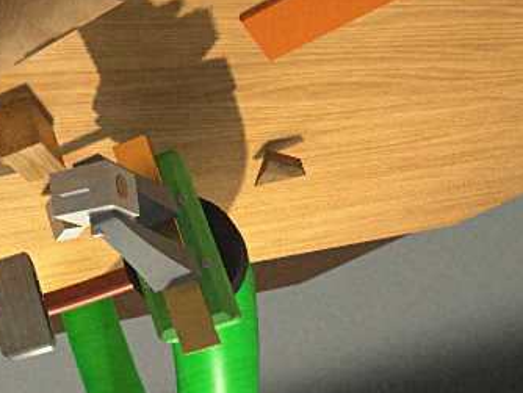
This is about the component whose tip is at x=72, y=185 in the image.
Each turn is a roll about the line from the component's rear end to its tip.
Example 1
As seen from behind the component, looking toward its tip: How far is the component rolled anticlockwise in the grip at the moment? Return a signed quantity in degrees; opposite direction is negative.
+11.6

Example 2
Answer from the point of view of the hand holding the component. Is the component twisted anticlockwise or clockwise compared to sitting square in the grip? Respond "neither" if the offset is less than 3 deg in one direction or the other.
Anticlockwise
